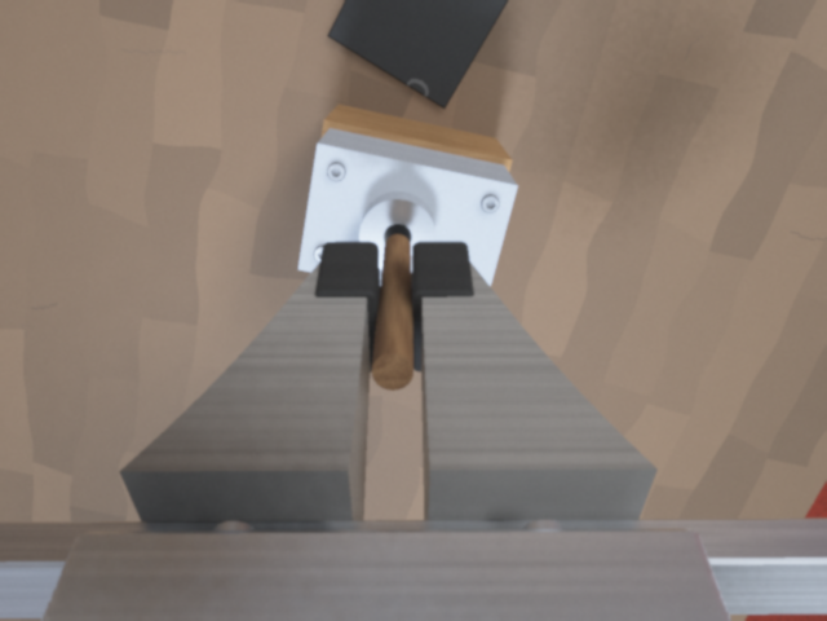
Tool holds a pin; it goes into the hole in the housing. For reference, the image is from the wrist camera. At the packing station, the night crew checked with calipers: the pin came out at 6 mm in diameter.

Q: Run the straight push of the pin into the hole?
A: Yes. It's lined up and straight, so slide it straight in.
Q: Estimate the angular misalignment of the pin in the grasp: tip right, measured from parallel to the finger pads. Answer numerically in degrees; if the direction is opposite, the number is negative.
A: 0
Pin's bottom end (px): (397, 247)
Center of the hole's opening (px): (397, 237)
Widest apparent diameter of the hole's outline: 27 px
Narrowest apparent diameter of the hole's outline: 26 px
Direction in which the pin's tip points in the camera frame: [-0.01, -0.39, 0.92]
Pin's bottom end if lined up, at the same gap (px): (397, 247)
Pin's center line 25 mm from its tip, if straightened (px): (395, 286)
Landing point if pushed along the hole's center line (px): (398, 237)
